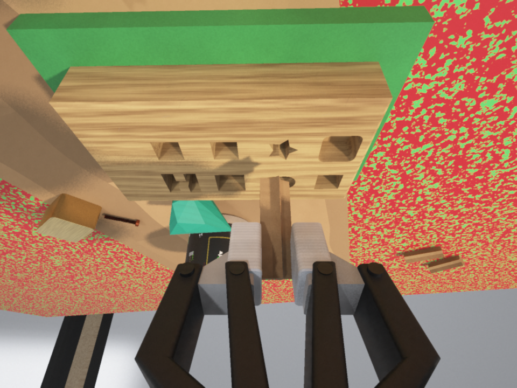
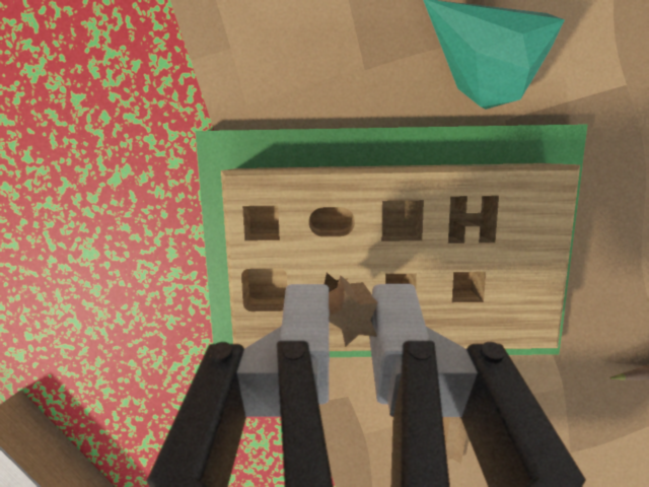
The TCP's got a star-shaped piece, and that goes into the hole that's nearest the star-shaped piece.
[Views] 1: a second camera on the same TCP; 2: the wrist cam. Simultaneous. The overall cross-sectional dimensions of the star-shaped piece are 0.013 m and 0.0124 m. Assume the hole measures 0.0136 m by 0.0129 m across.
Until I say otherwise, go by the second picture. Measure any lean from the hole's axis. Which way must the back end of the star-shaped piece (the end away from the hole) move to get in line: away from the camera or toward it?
Away from the camera
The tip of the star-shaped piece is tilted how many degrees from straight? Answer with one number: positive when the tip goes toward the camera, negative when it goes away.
-11°
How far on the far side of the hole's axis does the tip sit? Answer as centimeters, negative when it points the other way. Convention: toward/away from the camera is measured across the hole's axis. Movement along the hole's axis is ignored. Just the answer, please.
-0.3
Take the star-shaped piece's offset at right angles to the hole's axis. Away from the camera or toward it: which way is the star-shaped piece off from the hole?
toward
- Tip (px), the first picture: (272, 181)
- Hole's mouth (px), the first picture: (282, 150)
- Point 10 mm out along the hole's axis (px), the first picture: (283, 168)
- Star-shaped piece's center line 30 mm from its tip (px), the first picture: (275, 253)
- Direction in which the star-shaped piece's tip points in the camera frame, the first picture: [-0.01, -0.93, 0.36]
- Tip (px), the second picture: (346, 294)
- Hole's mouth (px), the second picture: (332, 289)
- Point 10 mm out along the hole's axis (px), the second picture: (333, 298)
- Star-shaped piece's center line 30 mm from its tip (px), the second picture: (351, 312)
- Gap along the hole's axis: 1.5 cm
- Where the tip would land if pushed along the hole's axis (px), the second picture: (344, 280)
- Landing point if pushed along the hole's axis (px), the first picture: (271, 155)
